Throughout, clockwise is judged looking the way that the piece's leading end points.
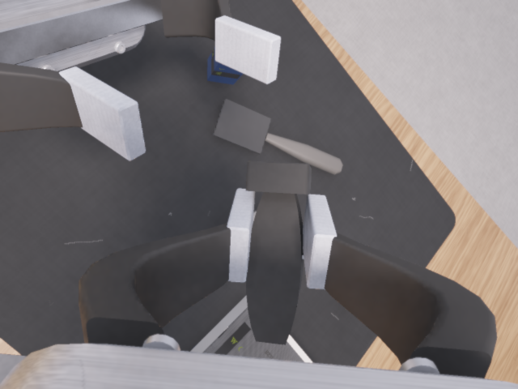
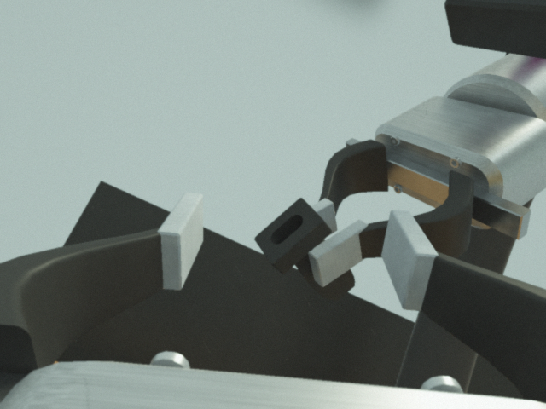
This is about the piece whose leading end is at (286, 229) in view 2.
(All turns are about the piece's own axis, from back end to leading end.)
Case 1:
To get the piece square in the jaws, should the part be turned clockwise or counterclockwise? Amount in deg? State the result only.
Clockwise, 8 deg

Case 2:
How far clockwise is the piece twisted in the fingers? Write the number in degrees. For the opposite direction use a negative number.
-8
